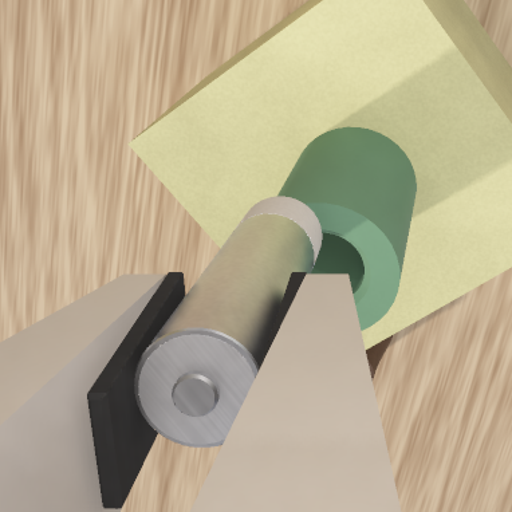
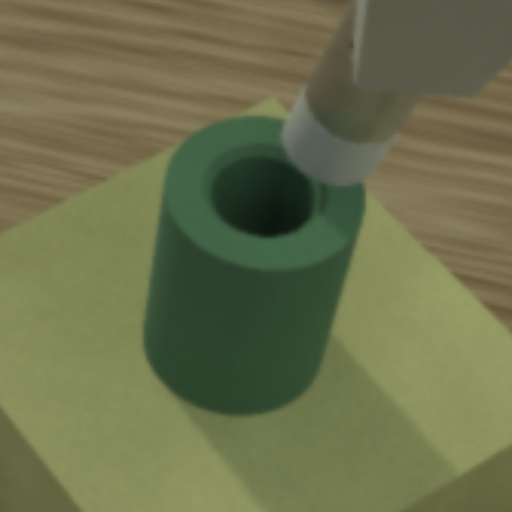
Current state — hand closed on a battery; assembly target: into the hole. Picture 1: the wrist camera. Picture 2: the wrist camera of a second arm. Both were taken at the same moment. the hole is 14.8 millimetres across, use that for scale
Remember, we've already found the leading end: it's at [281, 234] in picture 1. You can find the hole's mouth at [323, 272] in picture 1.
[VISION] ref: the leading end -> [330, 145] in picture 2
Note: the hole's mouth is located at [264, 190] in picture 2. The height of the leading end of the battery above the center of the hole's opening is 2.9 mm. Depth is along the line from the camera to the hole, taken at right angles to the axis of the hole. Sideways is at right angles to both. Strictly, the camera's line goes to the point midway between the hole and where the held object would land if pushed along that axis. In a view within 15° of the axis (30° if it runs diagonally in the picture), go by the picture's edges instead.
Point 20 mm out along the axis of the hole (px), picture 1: [297, 341]
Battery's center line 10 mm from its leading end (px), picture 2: [355, 103]
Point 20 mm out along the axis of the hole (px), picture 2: [285, 93]
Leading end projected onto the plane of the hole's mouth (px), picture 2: [326, 159]
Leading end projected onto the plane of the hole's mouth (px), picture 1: [285, 226]

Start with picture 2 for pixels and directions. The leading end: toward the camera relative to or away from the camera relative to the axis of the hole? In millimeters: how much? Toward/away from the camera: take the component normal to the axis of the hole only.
Away, 8.1 mm

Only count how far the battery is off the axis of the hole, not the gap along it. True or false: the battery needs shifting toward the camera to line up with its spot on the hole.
True

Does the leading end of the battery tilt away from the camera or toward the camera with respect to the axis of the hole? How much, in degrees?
Away, 2°

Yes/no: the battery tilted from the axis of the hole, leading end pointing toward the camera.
No

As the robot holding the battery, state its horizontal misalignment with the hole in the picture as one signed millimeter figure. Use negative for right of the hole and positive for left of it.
-7.5 mm

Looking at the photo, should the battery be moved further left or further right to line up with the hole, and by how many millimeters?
Further left, 7.5 mm

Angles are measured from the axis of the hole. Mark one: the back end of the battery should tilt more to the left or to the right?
left

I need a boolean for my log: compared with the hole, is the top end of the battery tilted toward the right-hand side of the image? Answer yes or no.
yes

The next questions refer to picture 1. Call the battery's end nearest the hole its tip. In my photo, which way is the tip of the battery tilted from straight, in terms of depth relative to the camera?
Away from the camera

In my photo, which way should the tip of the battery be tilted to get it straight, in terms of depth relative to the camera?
Toward the camera
